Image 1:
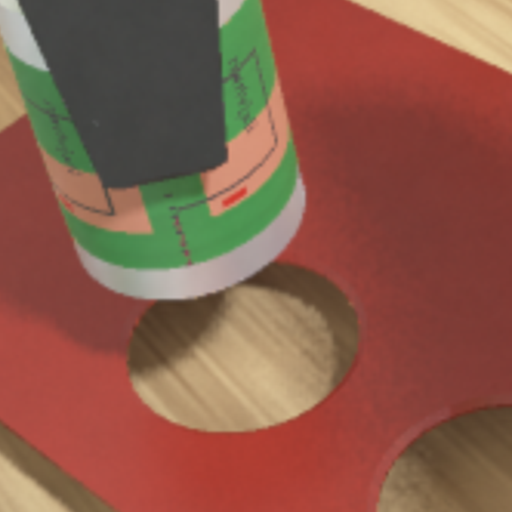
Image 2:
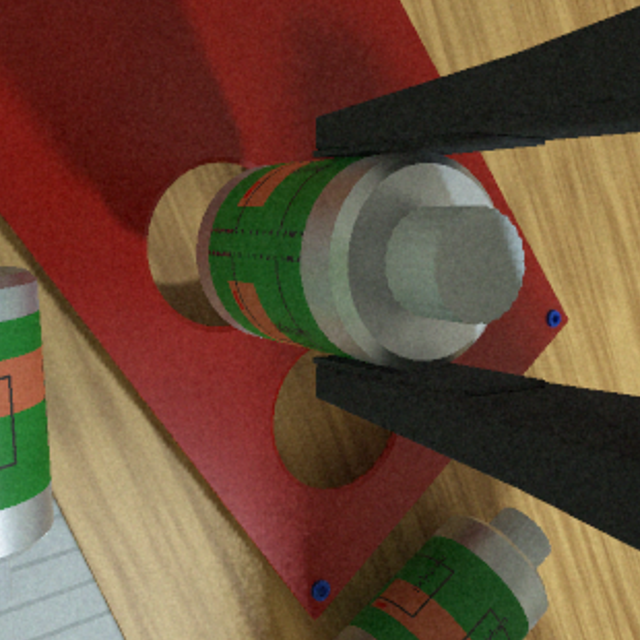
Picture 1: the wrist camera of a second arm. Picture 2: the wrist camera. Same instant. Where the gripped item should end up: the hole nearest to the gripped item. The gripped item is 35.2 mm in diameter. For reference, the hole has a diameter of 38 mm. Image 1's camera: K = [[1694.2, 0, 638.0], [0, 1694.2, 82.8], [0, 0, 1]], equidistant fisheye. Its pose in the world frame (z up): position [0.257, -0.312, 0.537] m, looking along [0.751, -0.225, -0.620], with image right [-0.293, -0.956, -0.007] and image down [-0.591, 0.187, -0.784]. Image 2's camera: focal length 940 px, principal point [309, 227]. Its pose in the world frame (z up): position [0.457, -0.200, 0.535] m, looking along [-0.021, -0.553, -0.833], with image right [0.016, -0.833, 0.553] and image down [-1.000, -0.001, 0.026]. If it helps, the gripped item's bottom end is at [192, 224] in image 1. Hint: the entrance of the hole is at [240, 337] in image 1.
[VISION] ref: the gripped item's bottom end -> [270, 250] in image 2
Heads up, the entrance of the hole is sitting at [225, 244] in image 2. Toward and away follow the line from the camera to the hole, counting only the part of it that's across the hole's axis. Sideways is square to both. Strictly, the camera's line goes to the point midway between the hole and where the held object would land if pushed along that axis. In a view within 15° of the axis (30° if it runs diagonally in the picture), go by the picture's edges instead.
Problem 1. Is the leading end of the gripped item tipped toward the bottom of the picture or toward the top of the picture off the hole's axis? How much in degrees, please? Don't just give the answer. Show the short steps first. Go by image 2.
Leading end at [270, 250]
50 mm back along its center line: [419, 261]
If it were straight, that would be at [430, 265]
The difference has a component of 3.5 px toward the top of the picture
At about 6.21 px/mm, that's 3.5 / 6.21 = 0.6 mm
Its back end leans asin(0.6 / 50) = 1° that way, so its leading end points toward the bottom of the picture
=> 1° down
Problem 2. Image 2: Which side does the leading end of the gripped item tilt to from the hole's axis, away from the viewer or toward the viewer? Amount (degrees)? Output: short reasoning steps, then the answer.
Leading end at [270, 250]
50 mm back along its center line: [419, 261]
If it were straight, that would be at [430, 265]
The difference has a component of 11.0 px toward the viewer
At about 4.74 px/mm, that's 11.0 / 4.74 = 2.3 mm
Its back end leans asin(2.3 / 50) = 3° that way, so its leading end points away from the viewer
=> 3° away
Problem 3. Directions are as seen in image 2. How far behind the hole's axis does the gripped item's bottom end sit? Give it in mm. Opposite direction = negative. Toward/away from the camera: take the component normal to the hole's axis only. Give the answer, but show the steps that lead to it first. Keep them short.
Image 2: leading end at [270, 250], hole at [225, 244]
Image 1: leading end at [192, 224], hole at [240, 337]
Let g be the gap along the axis, d the offset away from image 2's camera, and s the offset downward in image 2
s ≈ 0.4 mm
In image 2 it looks 9.4 mm out along the axis: 0.48 g + 0.88 d = 9.4
In image 1 it looks 17.9 mm out along the axis: 0.7 g - 0.1 d - 0.7 s = 17.9
Solving: g = 25.5 mm, d = -3.2 mm
=> -3.2
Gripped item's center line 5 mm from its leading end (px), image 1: [184, 200]
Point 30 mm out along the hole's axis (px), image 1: [207, 197]
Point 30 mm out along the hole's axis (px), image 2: [295, 250]
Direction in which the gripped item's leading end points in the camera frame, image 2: [-0.51, -0.01, 0.86]
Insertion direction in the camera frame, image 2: [-0.55, -0.03, 0.83]
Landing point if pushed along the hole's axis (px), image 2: [212, 245]
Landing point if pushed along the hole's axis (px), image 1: [221, 342]
